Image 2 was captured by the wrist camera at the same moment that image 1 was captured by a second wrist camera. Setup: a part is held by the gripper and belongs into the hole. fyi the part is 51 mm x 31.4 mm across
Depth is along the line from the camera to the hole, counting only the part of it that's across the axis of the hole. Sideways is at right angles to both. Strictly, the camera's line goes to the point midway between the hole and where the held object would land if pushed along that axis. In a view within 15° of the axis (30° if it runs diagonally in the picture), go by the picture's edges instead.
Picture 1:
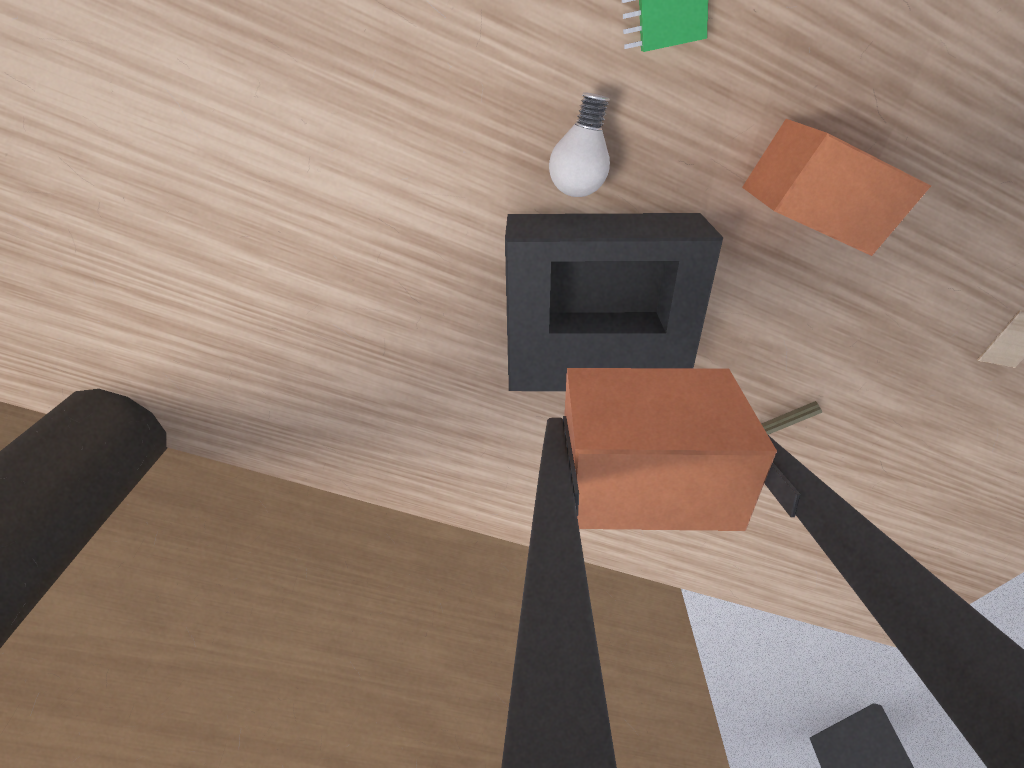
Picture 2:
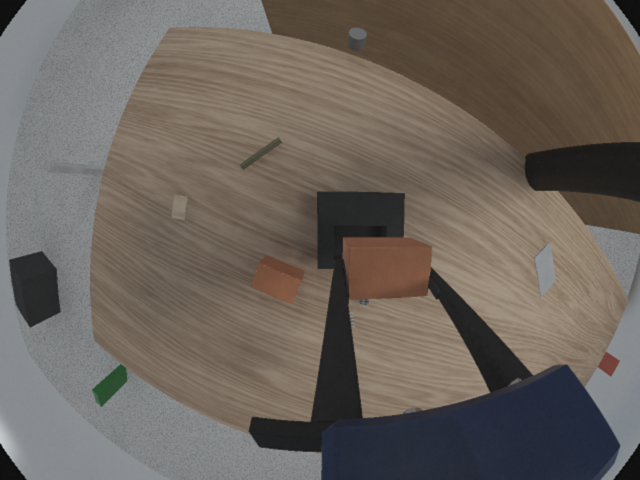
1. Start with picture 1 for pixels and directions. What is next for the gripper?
It's lined up and straight, so guide it straight in.
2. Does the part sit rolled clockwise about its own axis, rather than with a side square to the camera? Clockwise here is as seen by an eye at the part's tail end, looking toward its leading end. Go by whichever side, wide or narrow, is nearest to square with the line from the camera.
yes
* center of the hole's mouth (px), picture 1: [611, 299]
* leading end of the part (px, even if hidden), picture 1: [640, 405]
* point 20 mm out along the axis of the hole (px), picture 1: [617, 319]
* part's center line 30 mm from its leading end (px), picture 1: [659, 470]
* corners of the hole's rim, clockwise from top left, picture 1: [551, 261], [679, 260], [666, 333], [548, 333]
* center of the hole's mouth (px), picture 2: [360, 243]
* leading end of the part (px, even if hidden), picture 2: [376, 258]
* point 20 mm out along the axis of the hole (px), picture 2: [363, 246]
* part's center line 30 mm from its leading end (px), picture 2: [387, 269]
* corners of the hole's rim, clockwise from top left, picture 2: [333, 225], [386, 225], [385, 259], [333, 260]
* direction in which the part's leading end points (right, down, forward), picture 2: [0.01, -0.15, 0.99]
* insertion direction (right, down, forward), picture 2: [0.02, -0.15, 0.99]
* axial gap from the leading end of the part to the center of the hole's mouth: 78.1 mm
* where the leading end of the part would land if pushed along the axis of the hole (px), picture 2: [360, 241]
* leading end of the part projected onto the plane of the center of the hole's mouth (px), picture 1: [609, 301]
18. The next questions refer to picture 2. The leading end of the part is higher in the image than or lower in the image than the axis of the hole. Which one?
higher
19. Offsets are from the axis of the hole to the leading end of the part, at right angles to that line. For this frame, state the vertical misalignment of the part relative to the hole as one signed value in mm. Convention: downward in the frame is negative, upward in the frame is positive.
+1.3 mm
